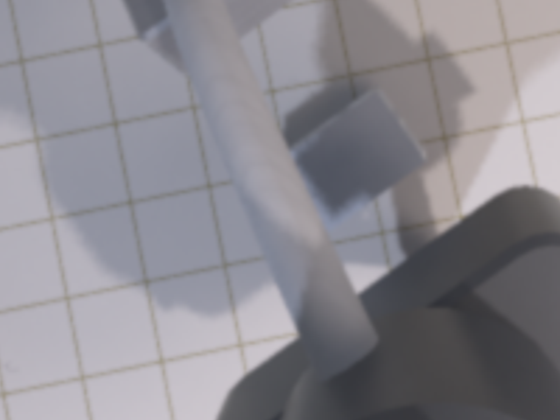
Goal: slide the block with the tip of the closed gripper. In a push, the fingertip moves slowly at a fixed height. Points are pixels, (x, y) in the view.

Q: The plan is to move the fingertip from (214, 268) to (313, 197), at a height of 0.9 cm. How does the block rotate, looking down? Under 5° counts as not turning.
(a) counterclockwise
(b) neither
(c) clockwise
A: b
